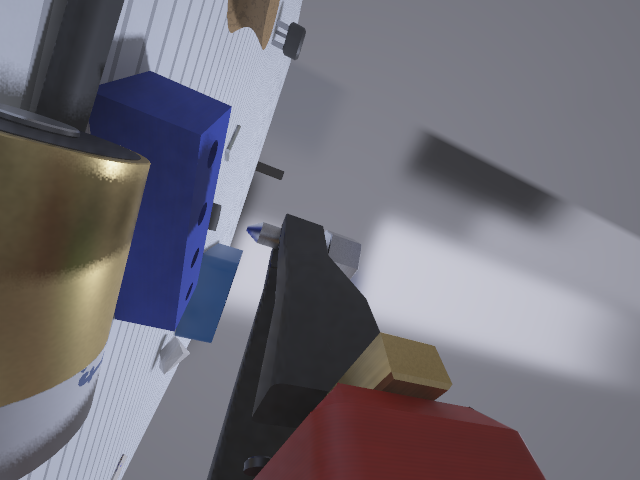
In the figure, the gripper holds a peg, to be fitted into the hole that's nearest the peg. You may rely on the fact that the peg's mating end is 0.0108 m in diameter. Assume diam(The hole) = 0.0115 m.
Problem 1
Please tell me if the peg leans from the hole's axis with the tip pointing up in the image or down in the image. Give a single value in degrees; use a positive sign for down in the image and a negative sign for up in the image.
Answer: 0
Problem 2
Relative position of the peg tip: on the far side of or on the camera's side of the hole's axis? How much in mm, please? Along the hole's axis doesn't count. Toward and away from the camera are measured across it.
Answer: Hard to tell from this view: probably between 7.0 mm to the camera's side and 3.0 mm to the far side. I'd look again from closer, or from another side.
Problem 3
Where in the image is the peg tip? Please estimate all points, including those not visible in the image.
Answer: (247, 228)
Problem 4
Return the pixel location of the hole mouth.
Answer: (202, 214)
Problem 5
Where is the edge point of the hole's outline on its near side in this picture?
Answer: (200, 213)
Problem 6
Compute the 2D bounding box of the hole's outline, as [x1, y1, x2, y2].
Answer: [197, 202, 207, 225]
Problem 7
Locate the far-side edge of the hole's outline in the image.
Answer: (204, 214)
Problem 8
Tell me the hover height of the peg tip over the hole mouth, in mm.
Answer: 20.8 mm
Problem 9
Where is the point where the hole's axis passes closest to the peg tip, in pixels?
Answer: (246, 228)
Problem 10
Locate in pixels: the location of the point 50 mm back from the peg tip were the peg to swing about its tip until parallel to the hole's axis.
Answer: (339, 258)
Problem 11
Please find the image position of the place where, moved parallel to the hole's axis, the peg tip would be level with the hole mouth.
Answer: (202, 213)
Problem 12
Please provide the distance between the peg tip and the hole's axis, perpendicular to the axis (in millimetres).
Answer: 0.2 mm
